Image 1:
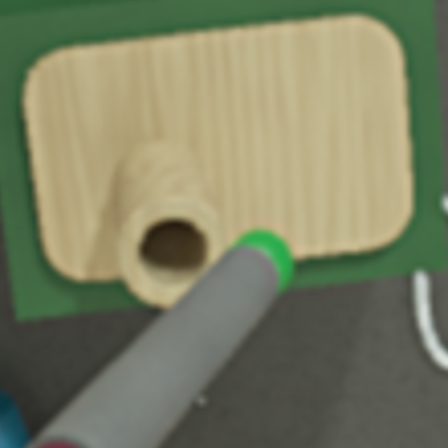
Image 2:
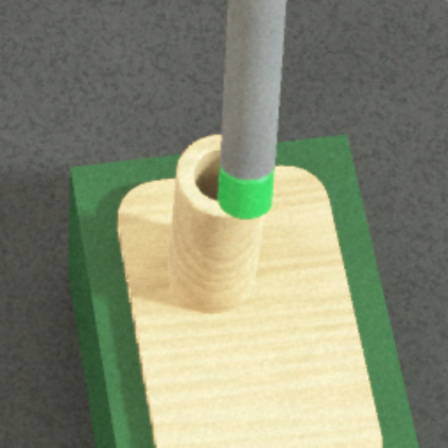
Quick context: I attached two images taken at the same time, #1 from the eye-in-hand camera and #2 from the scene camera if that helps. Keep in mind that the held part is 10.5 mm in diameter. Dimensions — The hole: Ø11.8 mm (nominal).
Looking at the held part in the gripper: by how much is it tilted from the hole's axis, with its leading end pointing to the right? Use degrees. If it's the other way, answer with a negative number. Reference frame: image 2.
3

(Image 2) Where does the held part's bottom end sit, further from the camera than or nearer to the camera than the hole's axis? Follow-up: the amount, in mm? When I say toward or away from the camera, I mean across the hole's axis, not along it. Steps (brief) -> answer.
Image 2: leading end at (244, 205), hole at (223, 174)
Image 1: leading end at (263, 259), hole at (173, 253)
Let g be the gap along the axis, d the offset away from image 2's camera, and s the offset to the right in image 2
s ≈ 5.0 mm
In image 2 it looks -5.4 mm out along the axis: 0.49 g + 0.87 d - 0.01 s = -5.4
In image 1 it looks 13.7 mm across the axis (right is positive): -0.92 d + 0.38 s = 13.7
Solving: g = 11.9 mm, d = -12.8 mm
=> 12.8 mm nearer

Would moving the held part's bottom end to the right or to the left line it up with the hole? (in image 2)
Left

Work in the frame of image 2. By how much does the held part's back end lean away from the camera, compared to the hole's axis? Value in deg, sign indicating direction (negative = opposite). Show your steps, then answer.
If it were straight, the held part would be seen about 29° from end-on
It's seen about 51° from end-on
Its back end leans 51 - 29 = 22° further from the camera, so its leading end points nearer to the camera
=> 22
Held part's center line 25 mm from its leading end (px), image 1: (219, 309)
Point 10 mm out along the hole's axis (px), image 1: (177, 272)
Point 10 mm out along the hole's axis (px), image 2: (226, 149)
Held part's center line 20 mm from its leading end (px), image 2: (249, 123)
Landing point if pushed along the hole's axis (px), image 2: (240, 234)
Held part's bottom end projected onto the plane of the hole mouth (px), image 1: (254, 237)
